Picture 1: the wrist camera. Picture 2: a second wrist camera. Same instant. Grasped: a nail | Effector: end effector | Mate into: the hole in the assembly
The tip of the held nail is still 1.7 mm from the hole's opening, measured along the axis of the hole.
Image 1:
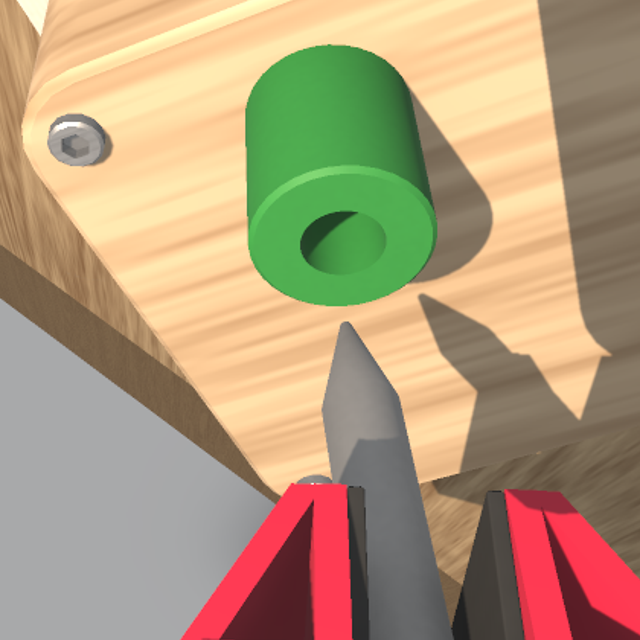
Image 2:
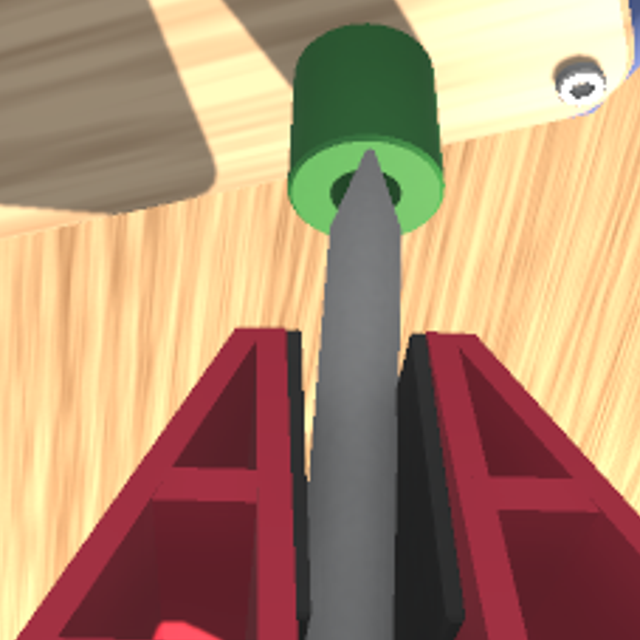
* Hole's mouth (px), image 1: (343, 243)
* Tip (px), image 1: (345, 325)
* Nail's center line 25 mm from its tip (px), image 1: (400, 617)
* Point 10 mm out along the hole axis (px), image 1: (354, 346)
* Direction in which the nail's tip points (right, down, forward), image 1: [-0.09, -0.66, 0.75]
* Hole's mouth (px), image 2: (365, 194)
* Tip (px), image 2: (370, 152)
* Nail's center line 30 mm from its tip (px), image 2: (350, 512)
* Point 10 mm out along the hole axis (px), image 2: (366, 285)
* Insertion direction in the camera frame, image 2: [0.08, -0.70, 0.71]
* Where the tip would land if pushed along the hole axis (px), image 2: (369, 138)
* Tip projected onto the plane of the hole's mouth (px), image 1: (343, 309)
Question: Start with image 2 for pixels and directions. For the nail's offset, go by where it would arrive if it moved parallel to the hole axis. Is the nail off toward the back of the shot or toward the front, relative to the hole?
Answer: Toward the front
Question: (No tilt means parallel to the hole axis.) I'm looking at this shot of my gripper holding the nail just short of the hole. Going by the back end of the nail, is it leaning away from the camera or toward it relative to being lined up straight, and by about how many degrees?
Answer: Away from the camera, 3°
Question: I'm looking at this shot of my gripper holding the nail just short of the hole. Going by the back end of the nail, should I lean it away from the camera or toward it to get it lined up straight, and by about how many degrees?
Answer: Toward the camera, 3°
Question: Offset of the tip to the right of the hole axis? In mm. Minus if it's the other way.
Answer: 0.5
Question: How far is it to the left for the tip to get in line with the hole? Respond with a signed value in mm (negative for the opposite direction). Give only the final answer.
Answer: 0.5
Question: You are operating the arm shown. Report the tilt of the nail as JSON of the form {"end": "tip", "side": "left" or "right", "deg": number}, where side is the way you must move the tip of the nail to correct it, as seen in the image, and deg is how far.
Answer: {"end": "tip", "side": "left", "deg": 3}
